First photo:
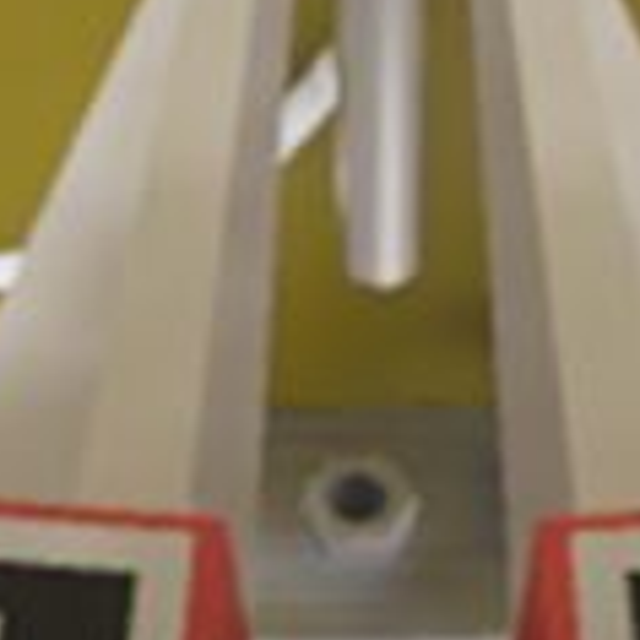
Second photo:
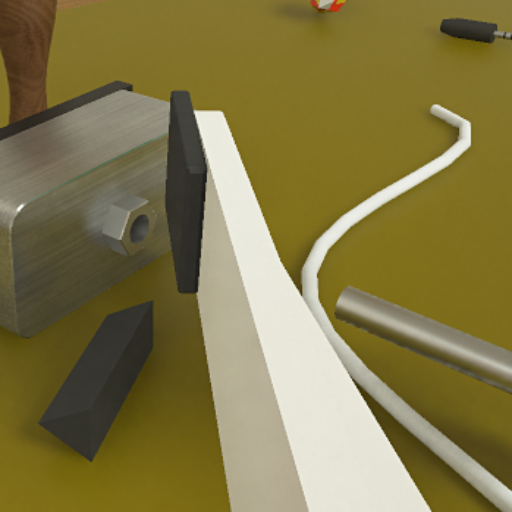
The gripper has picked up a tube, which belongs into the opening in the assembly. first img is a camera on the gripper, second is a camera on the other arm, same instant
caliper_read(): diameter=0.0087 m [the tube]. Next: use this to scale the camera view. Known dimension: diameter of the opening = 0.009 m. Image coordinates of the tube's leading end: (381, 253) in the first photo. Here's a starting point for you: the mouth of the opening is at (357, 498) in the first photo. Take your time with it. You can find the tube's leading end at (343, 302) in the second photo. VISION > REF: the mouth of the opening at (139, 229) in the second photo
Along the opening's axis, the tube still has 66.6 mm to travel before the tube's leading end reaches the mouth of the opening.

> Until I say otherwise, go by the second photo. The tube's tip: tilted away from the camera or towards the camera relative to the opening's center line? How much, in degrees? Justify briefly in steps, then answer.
If it were straight, the tube would be seen about 69° from end-on
It's seen about 70° from end-on
Its rear end leans 70 - 69 = 1° away from the camera, so its tip points towards the camera
=> 1 degree towards
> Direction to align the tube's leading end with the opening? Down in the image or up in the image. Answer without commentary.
Down
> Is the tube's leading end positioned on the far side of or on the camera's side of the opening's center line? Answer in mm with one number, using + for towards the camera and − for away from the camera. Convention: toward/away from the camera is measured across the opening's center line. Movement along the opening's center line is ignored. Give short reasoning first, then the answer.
The second photo: tip at (343, 302), opening at (139, 229)
The first photo: tip at (381, 253), opening at (357, 498)
Let g be the gap along the axis, d the offset away from the second photo's camera, and s the offset downward in the second photo
s ≈ -1.6 mm
In the second photo it looks 52.7 mm out along the axis: 0.83 g + 0.56 d = 52.7
In the first photo it looks 3.0 mm across the axis (right is positive): -0.82 d + 0.57 s = 3.0
Solving: g = 66.7 mm, d = -4.8 mm
=> +4.8
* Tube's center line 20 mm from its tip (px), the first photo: (381, 121)
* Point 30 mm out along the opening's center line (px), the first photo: (355, 396)
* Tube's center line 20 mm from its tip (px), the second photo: (422, 335)
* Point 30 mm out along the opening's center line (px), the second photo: (225, 262)
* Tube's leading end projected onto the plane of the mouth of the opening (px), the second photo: (133, 220)
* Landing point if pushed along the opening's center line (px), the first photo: (378, 521)
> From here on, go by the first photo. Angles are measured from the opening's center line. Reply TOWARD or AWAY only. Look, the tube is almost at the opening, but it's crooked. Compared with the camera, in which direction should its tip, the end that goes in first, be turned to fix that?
AWAY
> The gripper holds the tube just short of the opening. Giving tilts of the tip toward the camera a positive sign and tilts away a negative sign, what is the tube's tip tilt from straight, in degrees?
+2°
